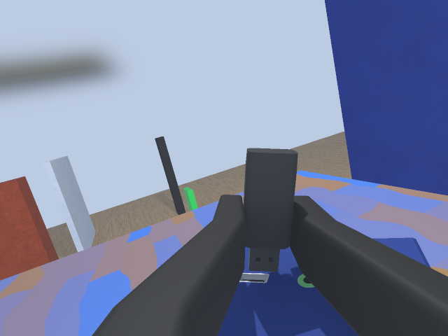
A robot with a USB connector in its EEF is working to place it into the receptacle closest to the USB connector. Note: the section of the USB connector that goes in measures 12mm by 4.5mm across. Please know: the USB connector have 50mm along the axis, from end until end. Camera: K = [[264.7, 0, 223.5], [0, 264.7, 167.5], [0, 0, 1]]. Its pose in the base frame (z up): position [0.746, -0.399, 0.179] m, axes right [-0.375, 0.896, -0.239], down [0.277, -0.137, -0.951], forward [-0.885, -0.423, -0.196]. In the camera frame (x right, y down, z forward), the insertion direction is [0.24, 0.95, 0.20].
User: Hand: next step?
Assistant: Tilt the USB connector's rear end 16° left and 2° away from the camera, pivoting on its lower end. Turn it 22° clockwise, as seen from its rear end. Move the USB connector 5 mm left. Then slide it straight in.
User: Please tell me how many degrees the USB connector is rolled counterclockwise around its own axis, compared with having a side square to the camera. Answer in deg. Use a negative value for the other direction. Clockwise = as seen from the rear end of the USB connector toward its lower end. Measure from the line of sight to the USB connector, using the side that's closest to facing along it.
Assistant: 10
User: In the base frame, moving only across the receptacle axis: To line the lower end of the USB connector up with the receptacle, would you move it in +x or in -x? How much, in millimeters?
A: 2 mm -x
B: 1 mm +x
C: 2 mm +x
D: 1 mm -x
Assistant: C
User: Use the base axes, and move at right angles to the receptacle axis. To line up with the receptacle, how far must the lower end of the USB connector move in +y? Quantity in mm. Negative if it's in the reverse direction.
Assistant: -5
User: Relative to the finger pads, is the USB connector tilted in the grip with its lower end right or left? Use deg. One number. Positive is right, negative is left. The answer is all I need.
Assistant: -1
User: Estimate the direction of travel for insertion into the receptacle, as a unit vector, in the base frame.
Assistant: [0.00, 0.00, -1.00]
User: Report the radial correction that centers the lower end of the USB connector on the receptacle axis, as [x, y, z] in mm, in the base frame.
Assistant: [2.0, -4.6, 0.0]
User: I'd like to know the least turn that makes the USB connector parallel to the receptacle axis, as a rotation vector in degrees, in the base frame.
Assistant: [15, 4, 0]
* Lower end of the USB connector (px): (262, 268)
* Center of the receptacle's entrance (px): (252, 277)
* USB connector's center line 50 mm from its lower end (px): (271, 150)
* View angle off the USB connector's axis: 56°
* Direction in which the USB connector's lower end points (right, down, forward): [-0.03, 0.97, 0.24]
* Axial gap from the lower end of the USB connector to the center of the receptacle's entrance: 3 mm
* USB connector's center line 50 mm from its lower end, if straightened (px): (235, 153)
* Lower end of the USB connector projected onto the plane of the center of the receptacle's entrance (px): (264, 275)
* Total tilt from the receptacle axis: 16°
